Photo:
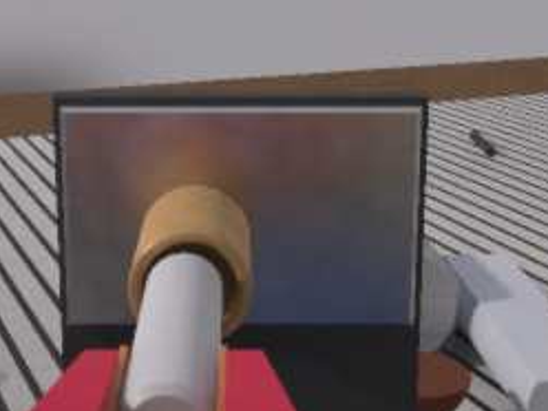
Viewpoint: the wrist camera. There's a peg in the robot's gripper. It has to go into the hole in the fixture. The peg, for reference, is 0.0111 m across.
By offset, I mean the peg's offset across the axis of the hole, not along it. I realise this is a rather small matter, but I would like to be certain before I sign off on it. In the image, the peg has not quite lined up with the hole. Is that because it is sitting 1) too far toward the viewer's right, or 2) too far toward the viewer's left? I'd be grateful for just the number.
2
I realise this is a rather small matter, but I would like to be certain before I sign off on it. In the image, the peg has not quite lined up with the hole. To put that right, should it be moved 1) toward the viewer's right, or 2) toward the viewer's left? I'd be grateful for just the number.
1
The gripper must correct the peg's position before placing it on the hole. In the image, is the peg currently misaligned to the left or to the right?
To the left
